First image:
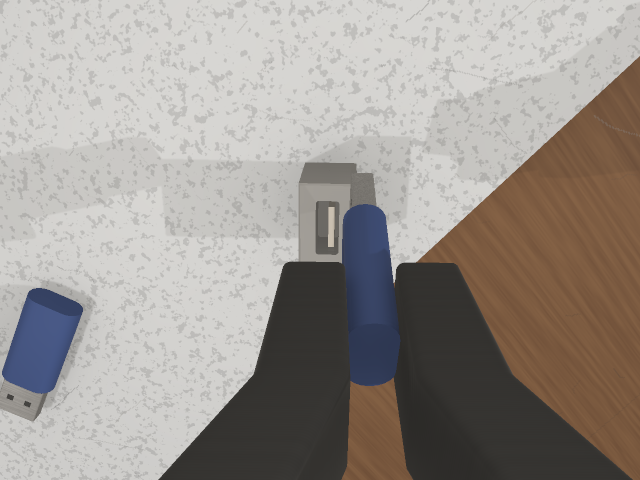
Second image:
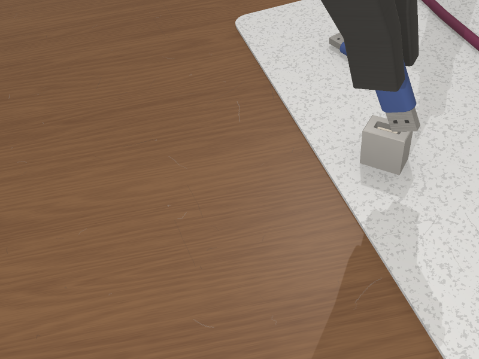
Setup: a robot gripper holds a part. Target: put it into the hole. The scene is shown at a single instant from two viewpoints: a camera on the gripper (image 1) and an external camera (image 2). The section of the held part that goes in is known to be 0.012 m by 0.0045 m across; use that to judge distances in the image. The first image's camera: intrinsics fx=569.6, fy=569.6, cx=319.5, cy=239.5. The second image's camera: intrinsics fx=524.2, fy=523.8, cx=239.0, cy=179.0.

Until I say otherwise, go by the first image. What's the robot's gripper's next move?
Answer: Swing the part's back end 2.0 degrees left and 21.0 degrees towards the camera, pivoting on its tip. Move the part 7 mm left and 10 mm away from the camera. Then guide it straight in.
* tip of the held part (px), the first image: (360, 196)
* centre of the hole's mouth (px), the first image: (327, 228)
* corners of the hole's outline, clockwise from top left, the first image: (315, 200), (339, 201), (338, 254), (315, 254)
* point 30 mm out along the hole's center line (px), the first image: (321, 282)
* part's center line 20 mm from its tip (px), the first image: (365, 263)
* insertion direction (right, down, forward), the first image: [0.05, -0.34, 0.94]
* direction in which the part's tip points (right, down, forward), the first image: [0.01, -0.66, 0.76]
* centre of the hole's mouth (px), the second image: (388, 127)
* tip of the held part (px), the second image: (406, 128)
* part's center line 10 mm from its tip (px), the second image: (400, 110)
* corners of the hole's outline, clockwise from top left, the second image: (377, 120), (403, 127), (399, 134), (373, 127)
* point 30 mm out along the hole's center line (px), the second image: (395, 75)
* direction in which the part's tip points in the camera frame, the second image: [0.42, 0.73, 0.53]
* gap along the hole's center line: 8 mm
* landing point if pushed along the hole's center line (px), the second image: (403, 142)
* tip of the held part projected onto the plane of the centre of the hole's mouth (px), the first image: (359, 186)
